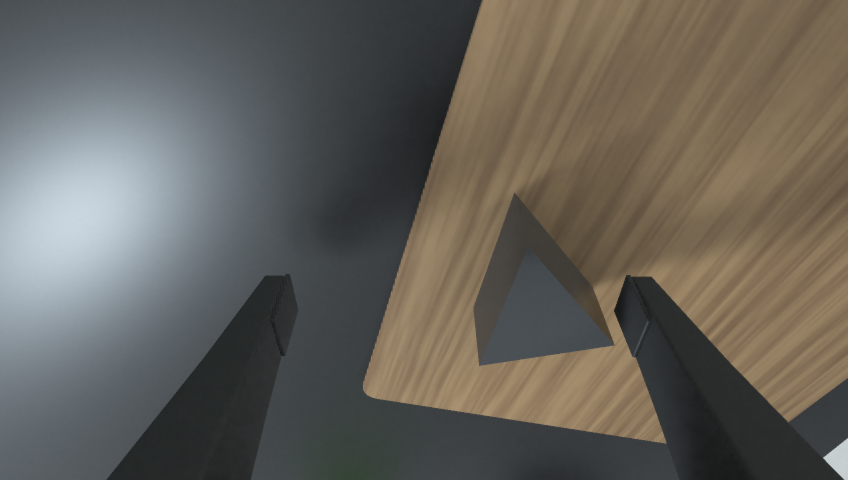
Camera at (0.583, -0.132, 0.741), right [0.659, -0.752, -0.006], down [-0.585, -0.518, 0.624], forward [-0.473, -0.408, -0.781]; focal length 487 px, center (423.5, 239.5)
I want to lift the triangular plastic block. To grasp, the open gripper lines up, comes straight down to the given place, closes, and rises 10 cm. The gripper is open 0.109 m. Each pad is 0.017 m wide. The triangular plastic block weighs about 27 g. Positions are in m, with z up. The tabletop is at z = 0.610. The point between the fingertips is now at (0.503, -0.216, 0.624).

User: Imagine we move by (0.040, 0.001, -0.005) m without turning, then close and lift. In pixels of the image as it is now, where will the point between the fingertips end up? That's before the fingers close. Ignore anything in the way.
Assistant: (543, 209)

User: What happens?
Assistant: It's held firmly, and lifts cleanly.
